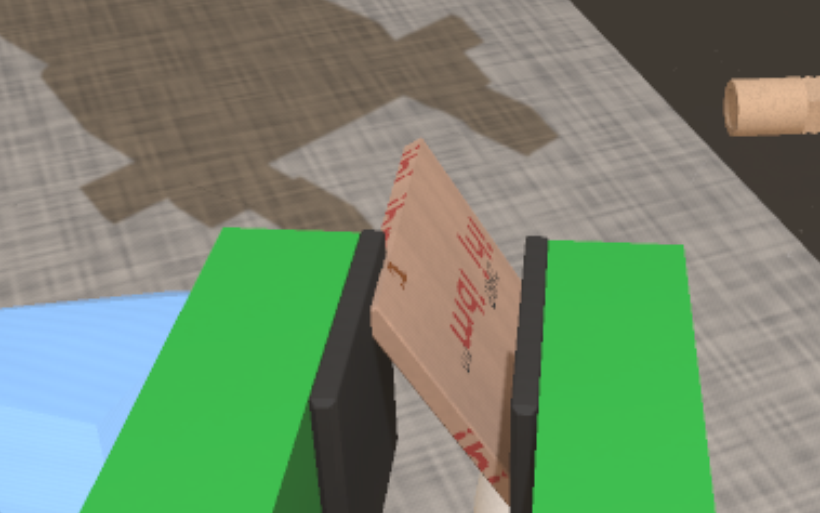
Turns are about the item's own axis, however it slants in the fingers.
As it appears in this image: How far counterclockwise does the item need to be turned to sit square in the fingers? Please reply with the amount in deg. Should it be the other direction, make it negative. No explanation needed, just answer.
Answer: -32
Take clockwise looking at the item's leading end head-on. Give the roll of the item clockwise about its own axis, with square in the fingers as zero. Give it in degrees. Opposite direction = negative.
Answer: 32
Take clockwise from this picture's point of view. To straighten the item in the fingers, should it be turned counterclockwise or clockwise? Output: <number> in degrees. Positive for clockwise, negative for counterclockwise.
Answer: 32
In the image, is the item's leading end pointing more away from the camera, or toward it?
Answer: Away
